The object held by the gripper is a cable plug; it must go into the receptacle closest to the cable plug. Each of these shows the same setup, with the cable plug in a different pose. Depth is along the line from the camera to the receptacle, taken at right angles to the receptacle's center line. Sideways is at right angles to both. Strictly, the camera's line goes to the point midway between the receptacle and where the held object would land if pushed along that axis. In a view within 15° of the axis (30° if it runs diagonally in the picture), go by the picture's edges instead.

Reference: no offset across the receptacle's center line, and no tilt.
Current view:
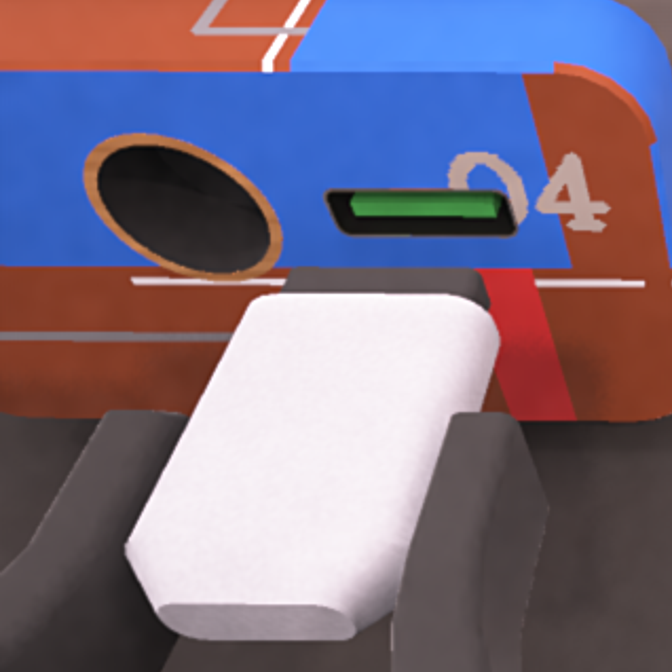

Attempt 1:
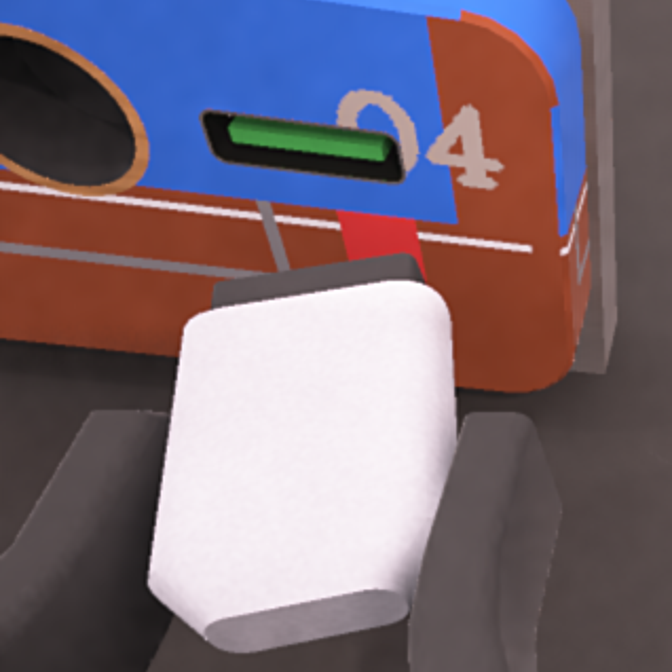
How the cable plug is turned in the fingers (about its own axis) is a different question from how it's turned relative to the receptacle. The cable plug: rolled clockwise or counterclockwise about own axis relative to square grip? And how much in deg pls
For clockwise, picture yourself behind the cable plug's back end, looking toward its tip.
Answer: 0.6° clockwise
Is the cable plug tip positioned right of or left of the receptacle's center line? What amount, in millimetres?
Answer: 8.4 mm right
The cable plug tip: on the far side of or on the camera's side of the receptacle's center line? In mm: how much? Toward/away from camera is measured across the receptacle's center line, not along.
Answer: 2.0 mm to the far side
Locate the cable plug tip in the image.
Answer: (323, 286)
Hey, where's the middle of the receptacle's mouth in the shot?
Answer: (304, 148)
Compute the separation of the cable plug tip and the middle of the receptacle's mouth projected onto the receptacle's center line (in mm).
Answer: 17.4

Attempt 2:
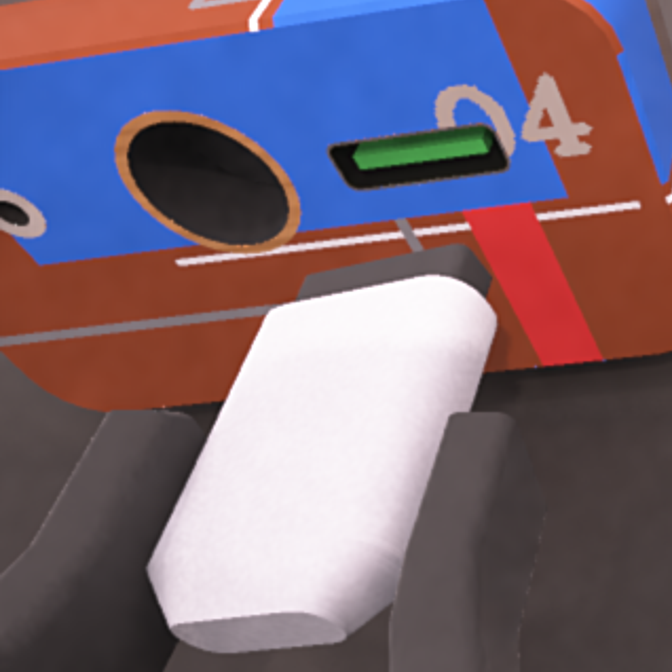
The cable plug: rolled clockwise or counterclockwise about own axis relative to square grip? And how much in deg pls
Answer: 16.6° counterclockwise
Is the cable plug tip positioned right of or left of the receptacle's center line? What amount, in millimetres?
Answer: 3.0 mm right
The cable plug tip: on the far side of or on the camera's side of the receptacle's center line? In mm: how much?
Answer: 2.4 mm to the camera's side
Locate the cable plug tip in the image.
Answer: (398, 277)
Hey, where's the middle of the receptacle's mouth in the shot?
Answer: (419, 158)
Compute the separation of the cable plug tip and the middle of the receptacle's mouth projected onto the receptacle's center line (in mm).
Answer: 23.5

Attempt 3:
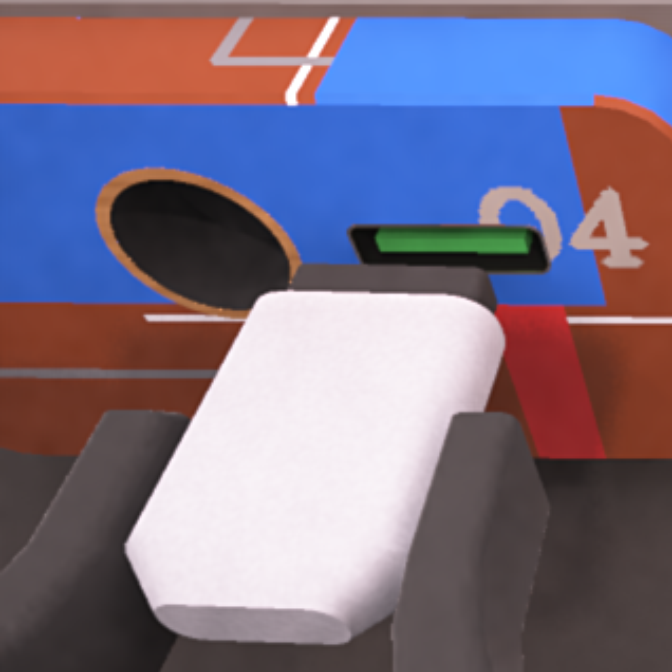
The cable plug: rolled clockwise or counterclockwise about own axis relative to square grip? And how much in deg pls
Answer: 0.0°
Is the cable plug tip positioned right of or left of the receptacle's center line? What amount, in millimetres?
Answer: 3.7 mm left
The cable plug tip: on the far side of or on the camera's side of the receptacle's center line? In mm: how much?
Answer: 3.3 mm to the far side
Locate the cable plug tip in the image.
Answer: (400, 285)
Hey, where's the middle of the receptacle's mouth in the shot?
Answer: (450, 249)
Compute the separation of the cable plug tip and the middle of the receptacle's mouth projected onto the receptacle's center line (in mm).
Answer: 5.2
